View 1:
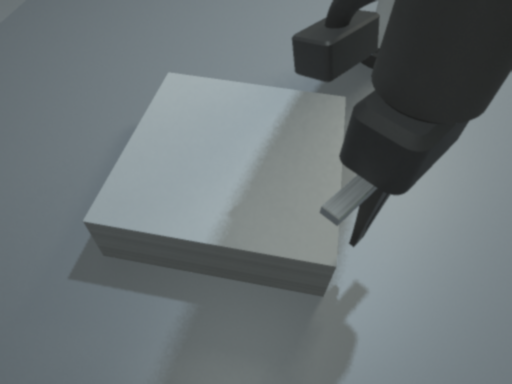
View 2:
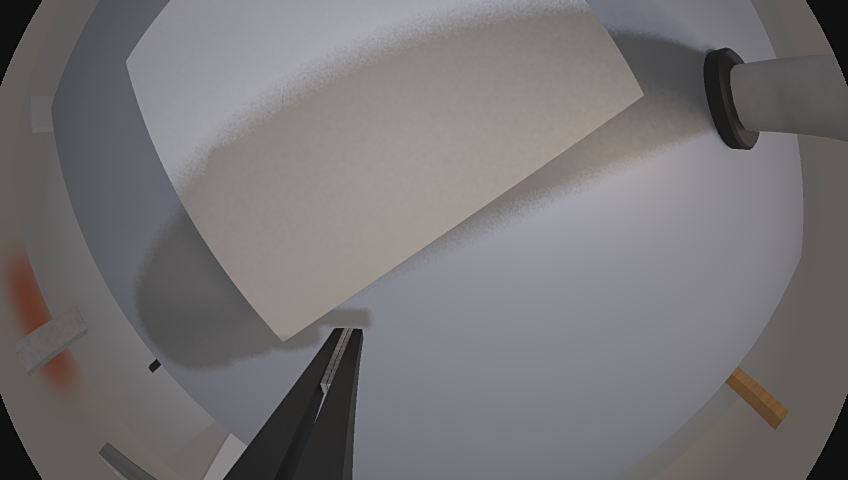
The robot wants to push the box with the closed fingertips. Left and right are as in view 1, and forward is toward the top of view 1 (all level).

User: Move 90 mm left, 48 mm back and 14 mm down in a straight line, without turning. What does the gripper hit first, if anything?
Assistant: The box
